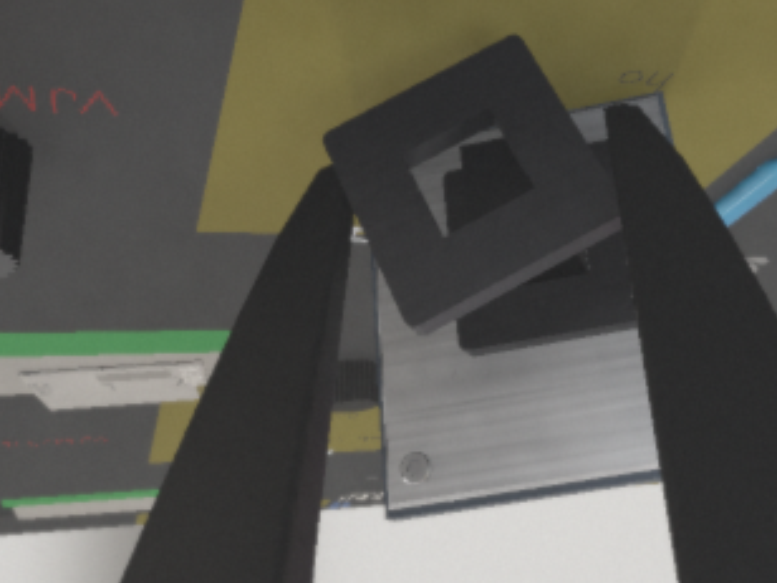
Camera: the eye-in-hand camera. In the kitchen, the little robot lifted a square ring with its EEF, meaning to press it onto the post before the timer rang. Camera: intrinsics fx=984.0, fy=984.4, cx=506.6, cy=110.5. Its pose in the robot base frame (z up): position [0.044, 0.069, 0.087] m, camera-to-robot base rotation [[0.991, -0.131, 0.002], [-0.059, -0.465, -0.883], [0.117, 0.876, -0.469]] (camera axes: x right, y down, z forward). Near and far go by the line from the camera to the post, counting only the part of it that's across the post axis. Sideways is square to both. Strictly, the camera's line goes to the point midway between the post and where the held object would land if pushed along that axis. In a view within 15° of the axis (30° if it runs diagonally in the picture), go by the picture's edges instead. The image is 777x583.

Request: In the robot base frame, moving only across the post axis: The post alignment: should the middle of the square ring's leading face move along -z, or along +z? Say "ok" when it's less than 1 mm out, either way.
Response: -z
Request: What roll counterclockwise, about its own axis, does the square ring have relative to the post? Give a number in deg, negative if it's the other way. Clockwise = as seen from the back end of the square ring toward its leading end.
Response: 19.9
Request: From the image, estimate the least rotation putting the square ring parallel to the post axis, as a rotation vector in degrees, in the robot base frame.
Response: [0, 0, 3]
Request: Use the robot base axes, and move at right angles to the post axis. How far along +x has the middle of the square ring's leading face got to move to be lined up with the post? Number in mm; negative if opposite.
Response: 4.4
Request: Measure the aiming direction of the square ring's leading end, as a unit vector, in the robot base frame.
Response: [0.11, -0.99, 0.00]
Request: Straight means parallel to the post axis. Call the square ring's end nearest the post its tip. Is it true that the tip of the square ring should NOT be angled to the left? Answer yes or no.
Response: yes
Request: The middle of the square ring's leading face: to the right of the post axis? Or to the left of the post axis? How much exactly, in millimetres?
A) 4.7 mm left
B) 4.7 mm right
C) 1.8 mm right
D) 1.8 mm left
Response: A
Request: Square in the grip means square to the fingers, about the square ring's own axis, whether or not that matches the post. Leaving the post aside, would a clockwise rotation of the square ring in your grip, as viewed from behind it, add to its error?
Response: No
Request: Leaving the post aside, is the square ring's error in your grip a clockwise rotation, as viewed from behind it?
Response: No
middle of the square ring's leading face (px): [474, 185]
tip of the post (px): [506, 177]
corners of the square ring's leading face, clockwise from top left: [330, 150], [523, 48], [631, 224], [418, 341]
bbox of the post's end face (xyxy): [459, 128, 557, 227]
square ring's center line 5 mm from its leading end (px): [466, 171]
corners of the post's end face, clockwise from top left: [459, 146], [544, 128], [557, 210], [467, 227]
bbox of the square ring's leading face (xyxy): [330, 48, 631, 341]
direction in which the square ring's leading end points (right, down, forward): [0.17, 0.45, 0.88]
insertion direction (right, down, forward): [0.21, 0.44, 0.87]
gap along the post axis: 3.0 mm
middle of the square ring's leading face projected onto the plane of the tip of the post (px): [479, 193]
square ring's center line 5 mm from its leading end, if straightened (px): [465, 172]
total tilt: 2.5°
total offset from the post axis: 4.7 mm
